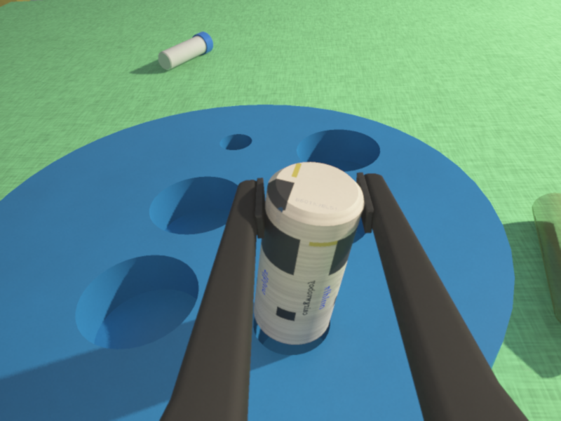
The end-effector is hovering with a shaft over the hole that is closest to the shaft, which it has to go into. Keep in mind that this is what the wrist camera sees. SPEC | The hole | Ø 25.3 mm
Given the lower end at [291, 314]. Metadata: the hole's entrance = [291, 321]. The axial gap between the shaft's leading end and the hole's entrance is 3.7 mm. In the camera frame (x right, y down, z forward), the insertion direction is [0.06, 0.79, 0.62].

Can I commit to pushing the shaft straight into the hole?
No. Swing the shaft's rear end 9.3° to the left and 2.8° away from the viewer, pivoting on its lower end. Then push it straight in.
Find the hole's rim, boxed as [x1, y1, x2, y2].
[253, 292, 330, 355]
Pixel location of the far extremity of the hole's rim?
[289, 292]
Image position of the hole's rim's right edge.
[330, 319]
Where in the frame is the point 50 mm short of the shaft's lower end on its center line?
[315, 193]
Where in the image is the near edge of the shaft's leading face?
[292, 342]
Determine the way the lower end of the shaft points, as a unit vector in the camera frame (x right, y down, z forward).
[-0.11, 0.76, 0.65]
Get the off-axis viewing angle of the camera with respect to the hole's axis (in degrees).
37.8°
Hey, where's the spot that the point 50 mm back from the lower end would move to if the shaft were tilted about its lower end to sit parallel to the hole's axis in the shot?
[282, 188]
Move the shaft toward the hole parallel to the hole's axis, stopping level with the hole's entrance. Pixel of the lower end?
[291, 321]
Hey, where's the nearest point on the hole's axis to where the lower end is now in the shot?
[291, 314]
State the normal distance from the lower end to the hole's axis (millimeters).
0.1 mm
